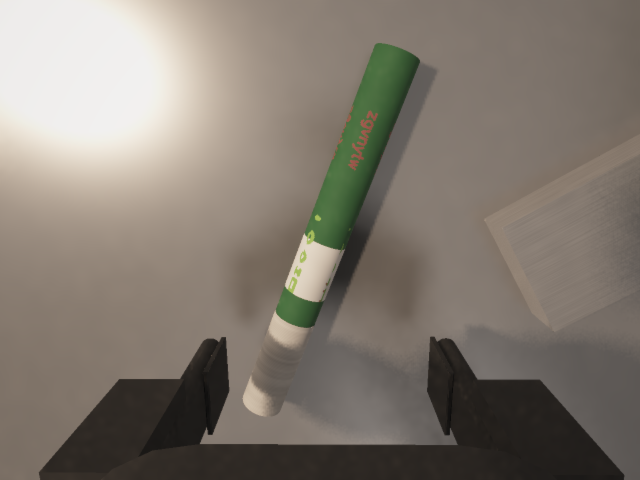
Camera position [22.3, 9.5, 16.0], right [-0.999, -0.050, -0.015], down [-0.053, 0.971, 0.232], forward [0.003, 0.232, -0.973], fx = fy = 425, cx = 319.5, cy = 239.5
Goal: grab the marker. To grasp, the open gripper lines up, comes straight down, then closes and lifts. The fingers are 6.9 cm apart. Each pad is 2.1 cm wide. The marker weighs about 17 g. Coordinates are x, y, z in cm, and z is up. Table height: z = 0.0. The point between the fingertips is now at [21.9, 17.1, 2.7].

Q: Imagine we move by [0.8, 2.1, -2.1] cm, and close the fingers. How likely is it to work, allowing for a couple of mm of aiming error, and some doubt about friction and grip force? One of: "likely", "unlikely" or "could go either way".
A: likely

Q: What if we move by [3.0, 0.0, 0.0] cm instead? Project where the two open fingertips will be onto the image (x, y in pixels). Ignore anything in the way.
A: [142, 359] and [341, 359]

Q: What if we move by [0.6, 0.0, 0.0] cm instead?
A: [211, 363] and [411, 363]

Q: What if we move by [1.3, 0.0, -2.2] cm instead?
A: [207, 333] and [381, 333]

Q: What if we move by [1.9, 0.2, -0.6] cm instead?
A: [180, 356] and [372, 356]

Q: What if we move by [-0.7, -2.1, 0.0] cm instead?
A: [249, 309] and [457, 309]
